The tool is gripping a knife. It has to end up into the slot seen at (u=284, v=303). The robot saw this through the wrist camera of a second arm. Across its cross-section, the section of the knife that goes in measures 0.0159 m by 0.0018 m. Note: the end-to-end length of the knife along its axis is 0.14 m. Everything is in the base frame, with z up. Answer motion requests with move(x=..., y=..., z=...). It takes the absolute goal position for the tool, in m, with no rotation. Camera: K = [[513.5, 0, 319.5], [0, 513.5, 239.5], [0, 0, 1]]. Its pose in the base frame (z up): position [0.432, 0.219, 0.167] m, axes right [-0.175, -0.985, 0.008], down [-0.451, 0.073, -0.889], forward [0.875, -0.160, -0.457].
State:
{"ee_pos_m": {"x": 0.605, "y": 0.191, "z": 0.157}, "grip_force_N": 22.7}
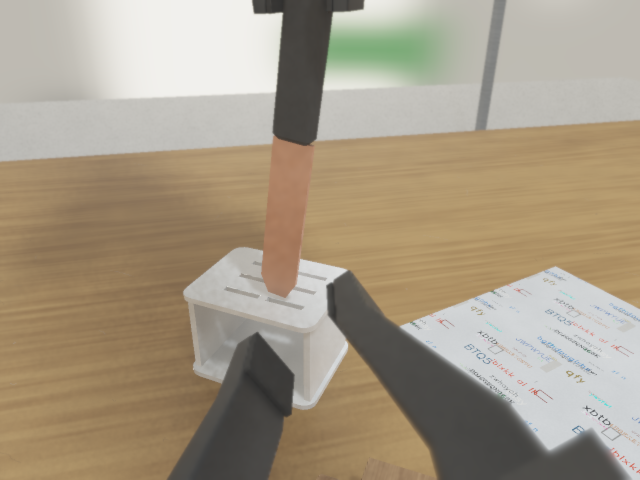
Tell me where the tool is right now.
{"x": 0.605, "y": 0.191, "z": 0.157}
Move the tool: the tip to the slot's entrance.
move(x=0.601, y=0.188, z=0.155)
